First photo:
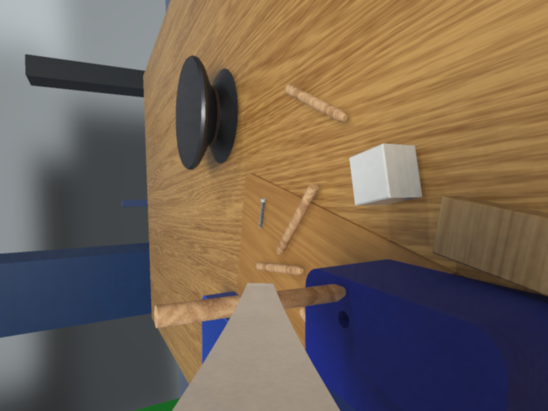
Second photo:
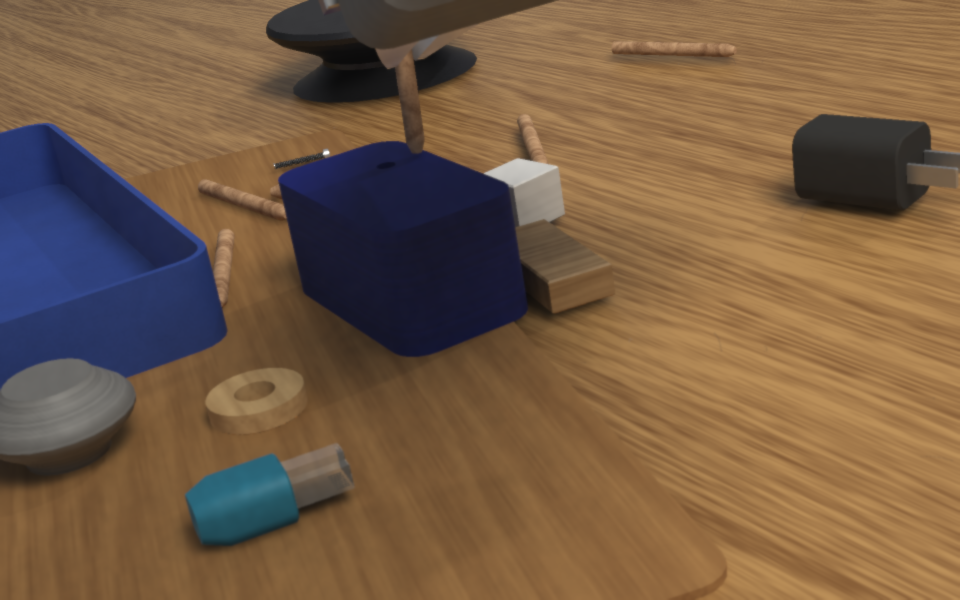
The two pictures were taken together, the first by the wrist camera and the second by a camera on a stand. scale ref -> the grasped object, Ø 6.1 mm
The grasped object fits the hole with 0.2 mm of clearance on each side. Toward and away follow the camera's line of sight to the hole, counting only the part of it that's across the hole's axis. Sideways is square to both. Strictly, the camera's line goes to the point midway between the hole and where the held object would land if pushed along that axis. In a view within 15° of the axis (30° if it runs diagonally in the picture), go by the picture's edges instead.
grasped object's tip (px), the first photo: (343, 291)
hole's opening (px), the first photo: (343, 319)
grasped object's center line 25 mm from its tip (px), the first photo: (282, 299)
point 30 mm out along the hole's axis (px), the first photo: (270, 335)
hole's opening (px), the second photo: (386, 165)
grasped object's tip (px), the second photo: (417, 152)
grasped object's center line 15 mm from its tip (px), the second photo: (410, 106)
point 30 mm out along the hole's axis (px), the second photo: (368, 74)
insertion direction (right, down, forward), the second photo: [0.15, 0.90, 0.40]
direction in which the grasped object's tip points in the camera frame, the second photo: [0.12, 0.91, 0.39]
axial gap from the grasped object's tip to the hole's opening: 1.5 mm
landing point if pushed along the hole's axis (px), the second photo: (417, 156)
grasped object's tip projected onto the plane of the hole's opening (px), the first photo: (346, 291)
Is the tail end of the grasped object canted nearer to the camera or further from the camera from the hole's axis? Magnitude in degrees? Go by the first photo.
1 deg nearer
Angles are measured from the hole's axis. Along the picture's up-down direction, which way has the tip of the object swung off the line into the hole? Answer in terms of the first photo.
Downward
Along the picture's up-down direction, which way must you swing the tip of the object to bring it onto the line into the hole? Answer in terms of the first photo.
Upward
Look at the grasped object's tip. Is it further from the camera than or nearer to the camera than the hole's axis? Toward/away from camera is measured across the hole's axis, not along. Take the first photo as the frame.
nearer
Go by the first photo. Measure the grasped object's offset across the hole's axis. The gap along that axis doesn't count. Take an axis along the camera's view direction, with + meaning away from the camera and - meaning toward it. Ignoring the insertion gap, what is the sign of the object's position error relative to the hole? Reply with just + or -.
-
